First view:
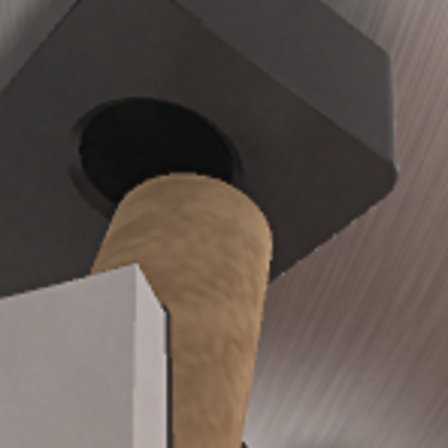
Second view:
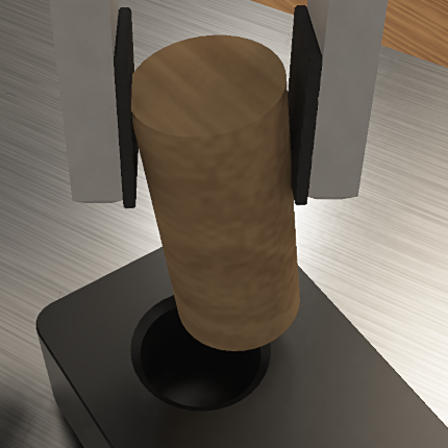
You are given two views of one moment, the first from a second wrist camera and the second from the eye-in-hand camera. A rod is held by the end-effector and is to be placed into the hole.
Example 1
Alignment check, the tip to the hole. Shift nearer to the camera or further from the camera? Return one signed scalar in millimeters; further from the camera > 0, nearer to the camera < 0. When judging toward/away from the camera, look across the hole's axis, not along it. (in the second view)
-6
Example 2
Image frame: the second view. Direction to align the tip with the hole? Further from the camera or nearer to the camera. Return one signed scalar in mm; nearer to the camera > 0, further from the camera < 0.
+6
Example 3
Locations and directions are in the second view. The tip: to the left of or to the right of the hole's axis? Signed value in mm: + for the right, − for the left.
+7
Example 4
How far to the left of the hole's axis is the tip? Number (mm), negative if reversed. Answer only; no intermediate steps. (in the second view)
-7
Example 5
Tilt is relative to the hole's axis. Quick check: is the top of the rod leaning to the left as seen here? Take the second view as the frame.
Yes.
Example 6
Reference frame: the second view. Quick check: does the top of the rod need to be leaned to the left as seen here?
No.
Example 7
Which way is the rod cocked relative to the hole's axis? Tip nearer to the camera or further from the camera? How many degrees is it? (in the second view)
2 degrees nearer
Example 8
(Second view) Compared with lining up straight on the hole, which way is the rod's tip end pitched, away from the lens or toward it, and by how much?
Toward the lens, 2°
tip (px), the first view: (191, 241)
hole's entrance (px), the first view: (152, 170)
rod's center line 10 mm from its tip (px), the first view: (179, 281)
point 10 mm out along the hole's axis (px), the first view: (139, 212)
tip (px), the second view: (238, 299)
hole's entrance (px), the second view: (200, 347)
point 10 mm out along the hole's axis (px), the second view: (201, 321)
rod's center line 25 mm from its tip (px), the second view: (225, 215)
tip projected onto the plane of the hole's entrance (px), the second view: (236, 325)
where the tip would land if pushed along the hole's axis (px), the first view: (200, 200)
